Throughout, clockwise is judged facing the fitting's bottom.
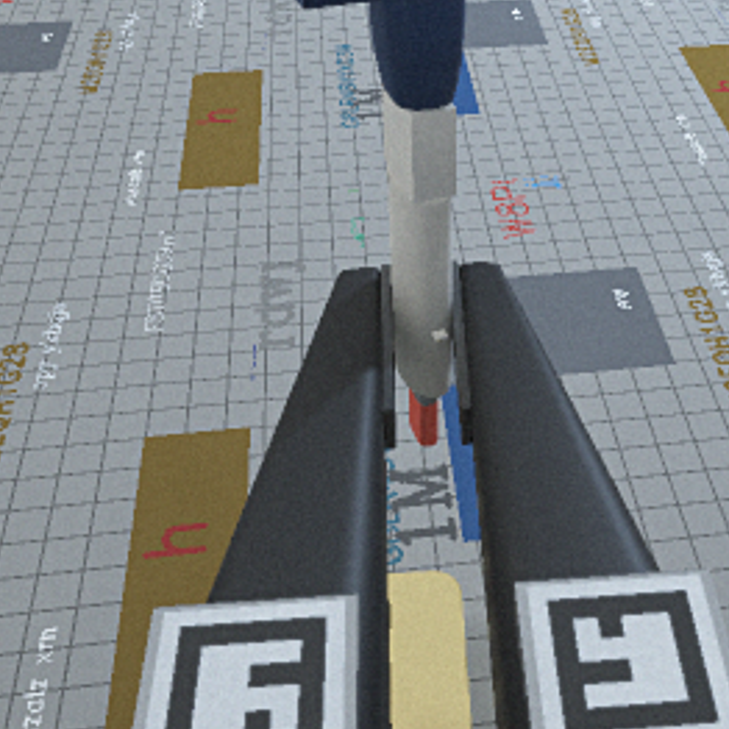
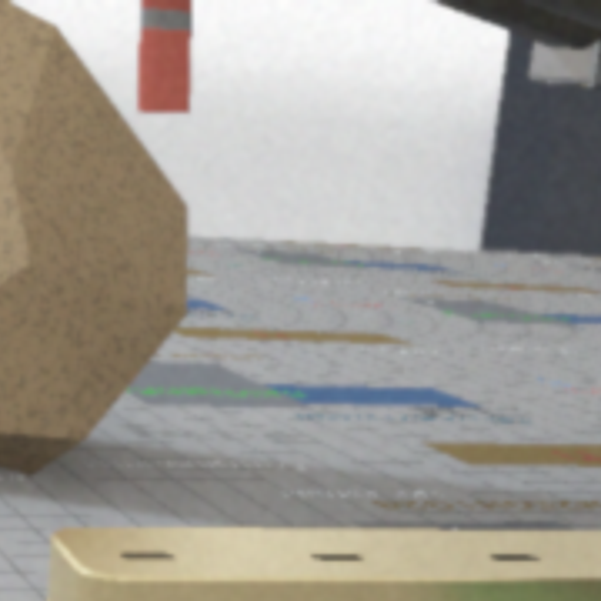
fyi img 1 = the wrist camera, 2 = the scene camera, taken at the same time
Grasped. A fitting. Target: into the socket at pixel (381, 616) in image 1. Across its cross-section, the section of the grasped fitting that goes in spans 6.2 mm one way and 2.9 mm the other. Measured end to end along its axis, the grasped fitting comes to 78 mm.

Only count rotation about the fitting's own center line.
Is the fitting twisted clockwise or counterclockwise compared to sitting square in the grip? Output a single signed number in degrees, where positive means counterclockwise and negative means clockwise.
-17.5
